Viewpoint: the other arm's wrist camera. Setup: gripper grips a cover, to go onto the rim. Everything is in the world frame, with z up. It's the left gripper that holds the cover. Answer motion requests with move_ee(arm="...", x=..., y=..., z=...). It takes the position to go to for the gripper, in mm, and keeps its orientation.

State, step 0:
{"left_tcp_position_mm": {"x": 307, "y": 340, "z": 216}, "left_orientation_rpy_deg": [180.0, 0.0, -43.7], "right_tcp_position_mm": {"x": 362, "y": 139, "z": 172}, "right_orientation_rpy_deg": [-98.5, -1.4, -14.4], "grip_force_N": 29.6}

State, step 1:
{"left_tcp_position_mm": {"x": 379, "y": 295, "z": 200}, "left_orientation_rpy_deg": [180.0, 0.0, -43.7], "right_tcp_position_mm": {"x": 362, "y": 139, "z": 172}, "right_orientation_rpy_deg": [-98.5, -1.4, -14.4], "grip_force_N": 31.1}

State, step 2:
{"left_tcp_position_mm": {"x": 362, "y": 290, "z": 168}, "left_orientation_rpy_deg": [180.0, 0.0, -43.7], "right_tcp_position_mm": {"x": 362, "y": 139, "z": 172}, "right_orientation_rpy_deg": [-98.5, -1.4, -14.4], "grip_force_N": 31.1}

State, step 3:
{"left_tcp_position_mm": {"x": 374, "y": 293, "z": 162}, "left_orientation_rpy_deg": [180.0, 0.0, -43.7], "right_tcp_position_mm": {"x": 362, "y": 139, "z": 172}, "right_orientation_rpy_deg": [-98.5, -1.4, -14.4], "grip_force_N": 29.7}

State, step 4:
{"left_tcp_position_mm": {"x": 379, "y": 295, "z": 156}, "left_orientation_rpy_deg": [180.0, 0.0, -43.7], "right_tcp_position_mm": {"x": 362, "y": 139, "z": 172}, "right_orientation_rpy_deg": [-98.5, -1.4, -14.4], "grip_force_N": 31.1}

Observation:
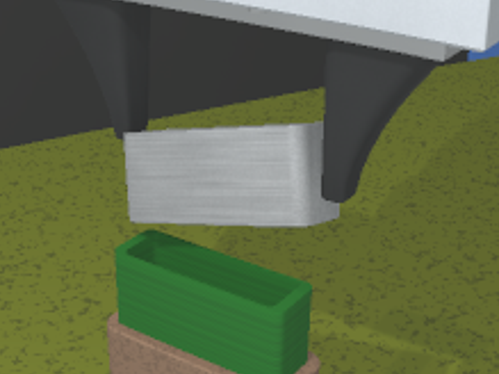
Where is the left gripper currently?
{"x": 379, "y": 295, "z": 156}
